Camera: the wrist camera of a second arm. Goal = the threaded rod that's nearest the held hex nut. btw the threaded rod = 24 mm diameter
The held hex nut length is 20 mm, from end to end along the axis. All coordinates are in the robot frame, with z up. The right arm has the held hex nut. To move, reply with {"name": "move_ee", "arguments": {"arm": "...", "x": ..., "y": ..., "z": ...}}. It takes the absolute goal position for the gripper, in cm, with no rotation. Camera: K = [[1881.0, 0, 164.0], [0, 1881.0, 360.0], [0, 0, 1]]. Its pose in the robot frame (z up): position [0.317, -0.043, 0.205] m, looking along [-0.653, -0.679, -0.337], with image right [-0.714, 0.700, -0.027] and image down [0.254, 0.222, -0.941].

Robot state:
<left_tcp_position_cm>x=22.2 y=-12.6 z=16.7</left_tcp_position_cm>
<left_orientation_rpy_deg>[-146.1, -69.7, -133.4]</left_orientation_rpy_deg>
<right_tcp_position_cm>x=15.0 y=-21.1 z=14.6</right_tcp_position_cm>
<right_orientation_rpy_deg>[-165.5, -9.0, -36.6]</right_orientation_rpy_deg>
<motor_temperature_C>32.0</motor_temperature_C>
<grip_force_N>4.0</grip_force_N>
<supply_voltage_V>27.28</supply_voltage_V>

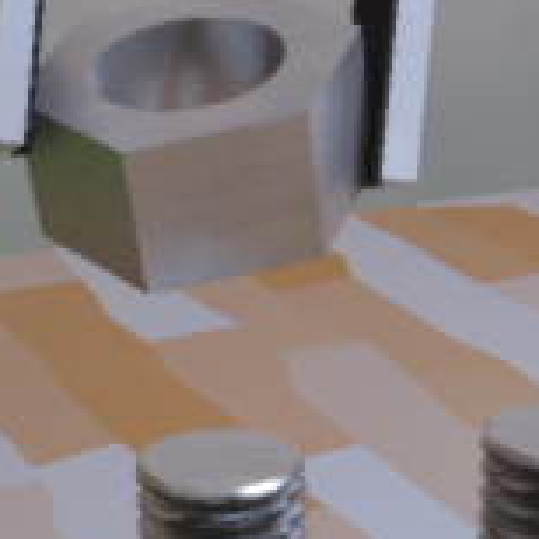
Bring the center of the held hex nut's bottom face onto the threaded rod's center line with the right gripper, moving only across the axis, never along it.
{"name": "move_ee", "arguments": {"arm": "right", "x": 15.0, "y": -21.0, "z": 14.6}}
